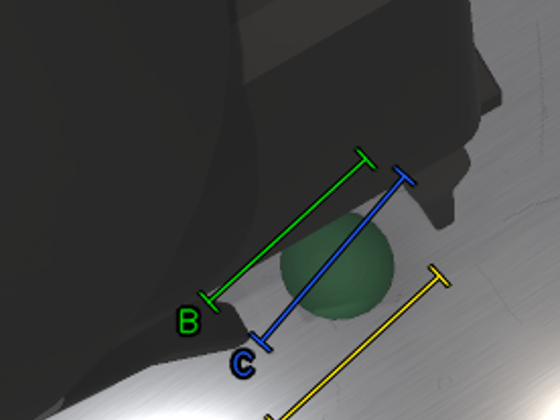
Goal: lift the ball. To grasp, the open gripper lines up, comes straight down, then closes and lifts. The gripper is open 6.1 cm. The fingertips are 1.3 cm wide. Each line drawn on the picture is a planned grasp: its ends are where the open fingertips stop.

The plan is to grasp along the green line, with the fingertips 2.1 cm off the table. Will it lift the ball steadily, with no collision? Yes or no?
No
